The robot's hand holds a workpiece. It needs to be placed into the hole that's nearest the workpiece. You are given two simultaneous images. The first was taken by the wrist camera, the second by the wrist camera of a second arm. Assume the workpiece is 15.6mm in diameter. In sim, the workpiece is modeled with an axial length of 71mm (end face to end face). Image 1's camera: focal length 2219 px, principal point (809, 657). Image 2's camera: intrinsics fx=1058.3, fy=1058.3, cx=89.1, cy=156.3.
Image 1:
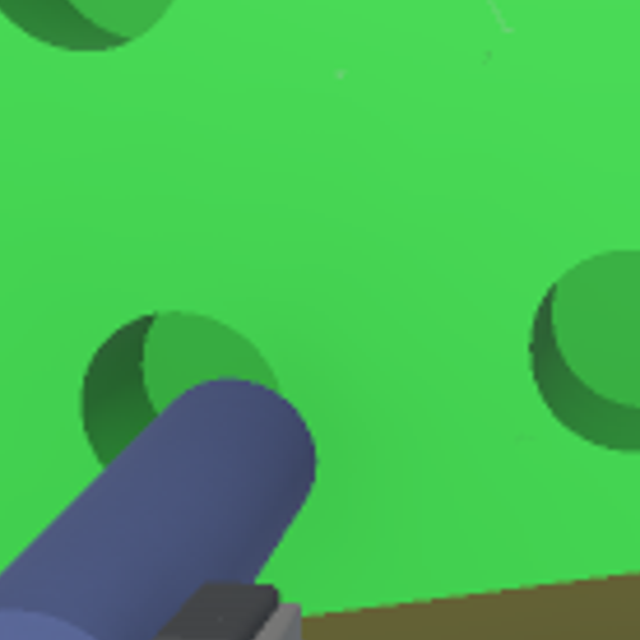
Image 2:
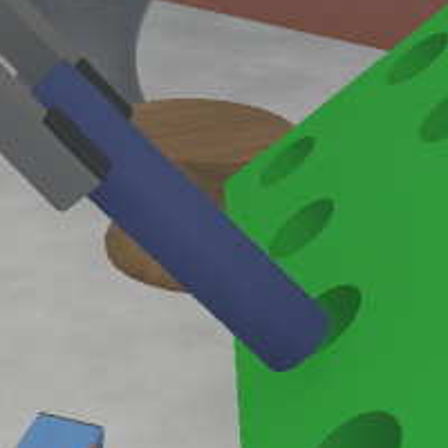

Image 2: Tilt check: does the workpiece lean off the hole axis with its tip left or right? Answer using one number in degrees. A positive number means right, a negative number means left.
+2
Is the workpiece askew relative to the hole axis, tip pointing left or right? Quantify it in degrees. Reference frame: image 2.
Right, 2°
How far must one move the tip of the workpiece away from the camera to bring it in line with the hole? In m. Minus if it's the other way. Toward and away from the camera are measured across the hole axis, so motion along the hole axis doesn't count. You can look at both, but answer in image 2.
+0.003
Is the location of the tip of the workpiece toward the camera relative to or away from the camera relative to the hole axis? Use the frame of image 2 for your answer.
Toward
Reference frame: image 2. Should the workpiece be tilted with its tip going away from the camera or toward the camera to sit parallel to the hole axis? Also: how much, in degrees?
Toward, 1°
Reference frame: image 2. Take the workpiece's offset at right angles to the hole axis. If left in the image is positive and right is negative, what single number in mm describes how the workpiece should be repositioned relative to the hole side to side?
-6 mm
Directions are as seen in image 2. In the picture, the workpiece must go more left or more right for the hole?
More right
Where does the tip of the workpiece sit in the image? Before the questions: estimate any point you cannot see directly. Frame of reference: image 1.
(235, 457)
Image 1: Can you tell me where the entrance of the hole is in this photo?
(182, 412)
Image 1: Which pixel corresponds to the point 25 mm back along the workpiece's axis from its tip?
(177, 529)
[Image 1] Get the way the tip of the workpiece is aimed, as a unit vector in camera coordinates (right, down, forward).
[-0.05, -0.33, 0.94]
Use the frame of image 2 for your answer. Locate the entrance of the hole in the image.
(320, 321)
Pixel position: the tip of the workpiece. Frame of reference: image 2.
(297, 340)
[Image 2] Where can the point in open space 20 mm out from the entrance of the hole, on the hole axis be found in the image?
(255, 252)
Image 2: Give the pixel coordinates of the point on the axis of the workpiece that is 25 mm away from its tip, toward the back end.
(210, 256)
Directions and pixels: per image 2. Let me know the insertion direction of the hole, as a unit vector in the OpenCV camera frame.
[0.68, 0.70, 0.20]
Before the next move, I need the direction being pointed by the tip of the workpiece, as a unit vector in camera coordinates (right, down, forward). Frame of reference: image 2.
[0.71, 0.67, 0.22]
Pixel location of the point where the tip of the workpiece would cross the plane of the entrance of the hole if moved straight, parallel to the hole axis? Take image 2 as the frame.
(304, 347)
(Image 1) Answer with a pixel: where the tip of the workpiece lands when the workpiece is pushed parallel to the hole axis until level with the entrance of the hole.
(240, 453)
